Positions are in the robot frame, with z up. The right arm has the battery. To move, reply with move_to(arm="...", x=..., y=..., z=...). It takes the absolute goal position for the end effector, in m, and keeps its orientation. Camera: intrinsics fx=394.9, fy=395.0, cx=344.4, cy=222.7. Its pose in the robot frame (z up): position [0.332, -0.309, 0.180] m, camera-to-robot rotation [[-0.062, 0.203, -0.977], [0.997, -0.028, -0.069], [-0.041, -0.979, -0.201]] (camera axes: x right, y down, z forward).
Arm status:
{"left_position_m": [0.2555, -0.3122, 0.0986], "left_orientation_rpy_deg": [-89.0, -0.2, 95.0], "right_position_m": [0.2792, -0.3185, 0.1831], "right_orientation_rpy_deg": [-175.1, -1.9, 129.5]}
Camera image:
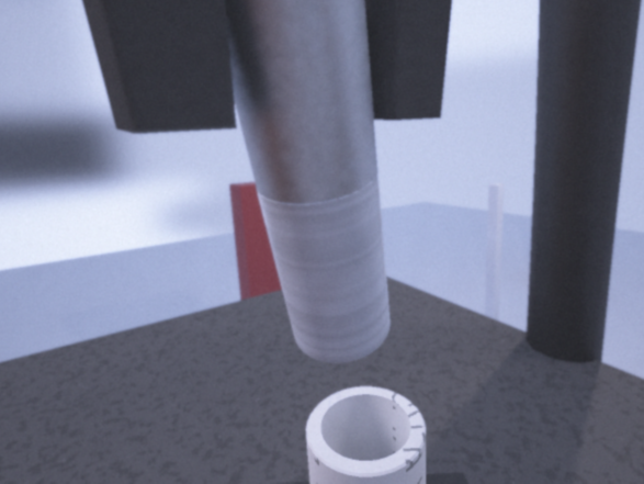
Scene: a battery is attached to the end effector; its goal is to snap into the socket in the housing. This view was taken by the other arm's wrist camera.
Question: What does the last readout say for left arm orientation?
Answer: [-89.0, -0.2, 95.0]
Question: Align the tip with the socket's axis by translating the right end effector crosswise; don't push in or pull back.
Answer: move_to(arm="right", x=0.2757, y=-0.3148, z=0.1833)
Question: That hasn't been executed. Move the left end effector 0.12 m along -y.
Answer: move_to(arm="left", x=0.2555, y=-0.4322, z=0.0986)
